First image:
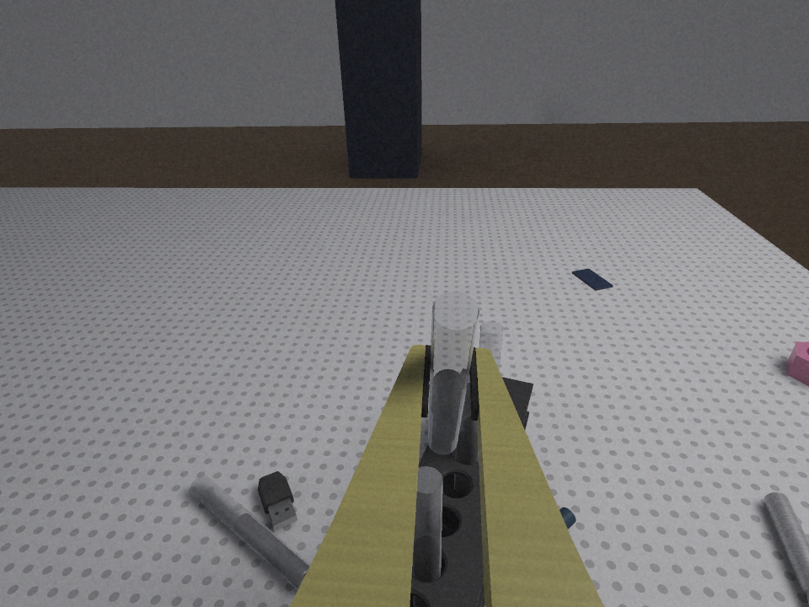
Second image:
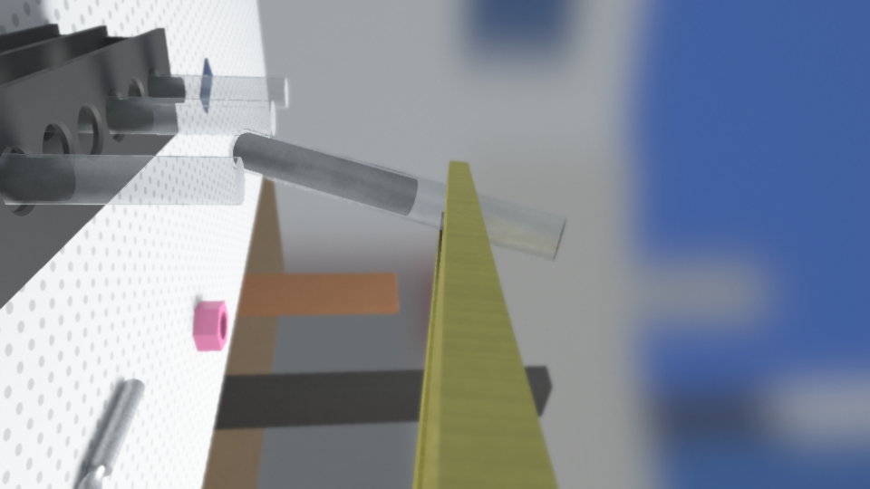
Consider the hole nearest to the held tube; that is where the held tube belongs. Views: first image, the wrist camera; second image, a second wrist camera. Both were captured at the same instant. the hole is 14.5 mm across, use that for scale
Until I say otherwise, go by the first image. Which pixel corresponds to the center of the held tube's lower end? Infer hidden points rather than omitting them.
[442, 441]
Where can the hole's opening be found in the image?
[442, 519]
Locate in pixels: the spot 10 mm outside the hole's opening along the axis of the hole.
[442, 504]
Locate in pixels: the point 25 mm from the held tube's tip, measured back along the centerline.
[445, 414]
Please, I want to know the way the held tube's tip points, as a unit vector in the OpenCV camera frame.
[0.03, 0.59, 0.81]
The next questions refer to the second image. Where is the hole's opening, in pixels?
[59, 152]
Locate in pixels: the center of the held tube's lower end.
[239, 148]
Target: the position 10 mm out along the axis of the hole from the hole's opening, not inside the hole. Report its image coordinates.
[102, 153]
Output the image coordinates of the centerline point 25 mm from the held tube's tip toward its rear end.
[327, 173]
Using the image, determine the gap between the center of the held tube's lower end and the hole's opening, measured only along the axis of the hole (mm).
43.1
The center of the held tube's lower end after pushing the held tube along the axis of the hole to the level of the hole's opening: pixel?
[62, 145]
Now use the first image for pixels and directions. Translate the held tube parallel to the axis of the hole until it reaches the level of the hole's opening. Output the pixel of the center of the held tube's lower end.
[440, 514]
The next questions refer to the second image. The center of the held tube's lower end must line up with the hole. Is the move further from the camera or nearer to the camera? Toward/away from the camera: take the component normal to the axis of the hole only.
nearer
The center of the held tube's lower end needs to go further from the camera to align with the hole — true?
no
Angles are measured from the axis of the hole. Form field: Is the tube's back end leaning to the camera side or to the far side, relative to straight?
The back end leans 18° to the camera side.
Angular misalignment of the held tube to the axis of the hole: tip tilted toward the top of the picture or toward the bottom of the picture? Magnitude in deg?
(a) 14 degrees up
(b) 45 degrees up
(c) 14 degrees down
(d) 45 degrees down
a
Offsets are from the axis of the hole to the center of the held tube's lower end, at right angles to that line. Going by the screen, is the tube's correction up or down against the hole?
The correction is down on the screen.
